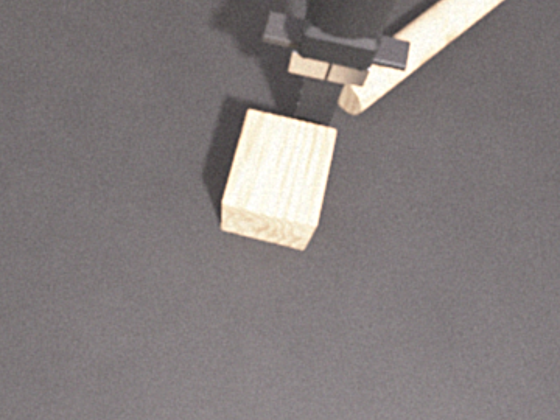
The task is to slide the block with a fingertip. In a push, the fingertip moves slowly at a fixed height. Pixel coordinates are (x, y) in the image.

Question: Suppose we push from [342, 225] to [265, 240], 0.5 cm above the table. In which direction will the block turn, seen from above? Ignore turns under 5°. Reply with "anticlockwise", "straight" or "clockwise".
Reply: clockwise
